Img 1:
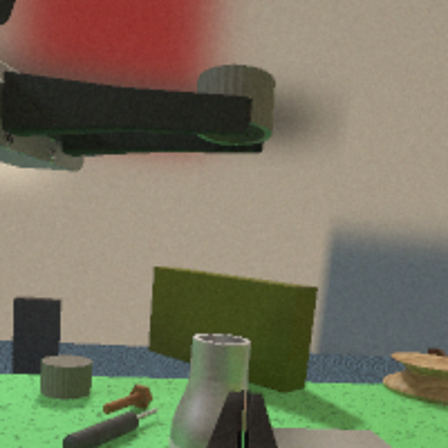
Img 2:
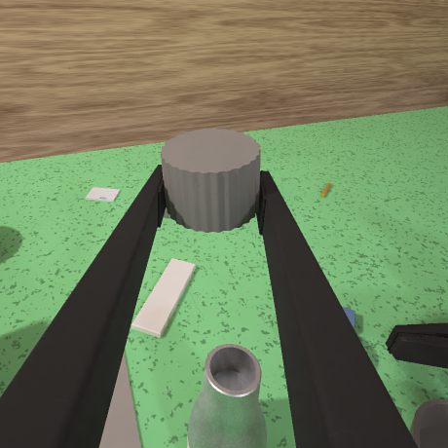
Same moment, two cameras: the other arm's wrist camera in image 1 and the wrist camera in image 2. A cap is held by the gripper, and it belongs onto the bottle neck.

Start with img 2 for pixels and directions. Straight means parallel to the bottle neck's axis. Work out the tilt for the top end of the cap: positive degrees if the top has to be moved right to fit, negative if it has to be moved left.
+5°
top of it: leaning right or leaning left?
left
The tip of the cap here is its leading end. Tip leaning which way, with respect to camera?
Away from the camera.
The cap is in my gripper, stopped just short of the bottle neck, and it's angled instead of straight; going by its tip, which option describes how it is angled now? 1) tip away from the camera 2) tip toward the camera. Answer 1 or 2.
1
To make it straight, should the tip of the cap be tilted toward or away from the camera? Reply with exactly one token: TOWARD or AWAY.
TOWARD
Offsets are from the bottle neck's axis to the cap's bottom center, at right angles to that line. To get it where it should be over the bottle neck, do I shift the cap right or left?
right
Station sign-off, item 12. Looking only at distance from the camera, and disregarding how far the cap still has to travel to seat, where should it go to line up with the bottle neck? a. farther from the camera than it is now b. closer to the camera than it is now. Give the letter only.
a
